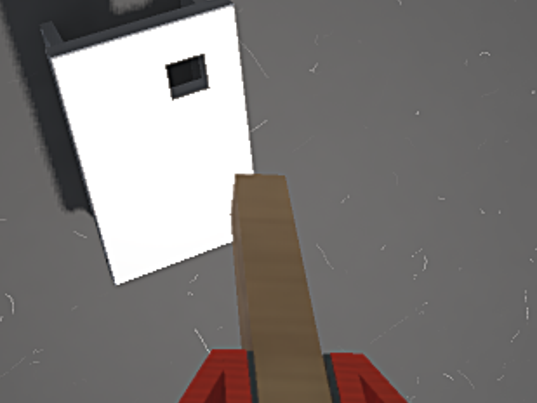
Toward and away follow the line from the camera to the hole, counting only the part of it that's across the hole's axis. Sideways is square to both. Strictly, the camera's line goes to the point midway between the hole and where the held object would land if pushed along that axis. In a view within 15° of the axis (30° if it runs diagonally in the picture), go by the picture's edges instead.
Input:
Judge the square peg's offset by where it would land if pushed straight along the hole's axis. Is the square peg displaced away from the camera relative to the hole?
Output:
Yes
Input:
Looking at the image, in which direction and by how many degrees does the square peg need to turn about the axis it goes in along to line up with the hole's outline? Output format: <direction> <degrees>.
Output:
counterclockwise 13
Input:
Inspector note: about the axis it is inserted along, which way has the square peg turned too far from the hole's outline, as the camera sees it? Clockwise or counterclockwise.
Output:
clockwise
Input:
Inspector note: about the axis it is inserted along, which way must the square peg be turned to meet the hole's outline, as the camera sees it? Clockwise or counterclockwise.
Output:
counterclockwise
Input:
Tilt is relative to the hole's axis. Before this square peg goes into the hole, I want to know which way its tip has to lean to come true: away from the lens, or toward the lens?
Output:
Toward the lens
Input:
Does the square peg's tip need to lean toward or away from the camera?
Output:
It needs to lean toward the camera.
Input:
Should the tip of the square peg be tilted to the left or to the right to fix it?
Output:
The tip should be tilted to the left.
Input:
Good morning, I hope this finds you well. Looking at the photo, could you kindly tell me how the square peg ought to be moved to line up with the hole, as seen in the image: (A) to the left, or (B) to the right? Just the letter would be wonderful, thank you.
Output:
B
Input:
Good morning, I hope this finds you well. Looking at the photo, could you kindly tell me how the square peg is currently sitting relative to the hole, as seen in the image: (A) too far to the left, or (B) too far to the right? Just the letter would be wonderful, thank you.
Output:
A
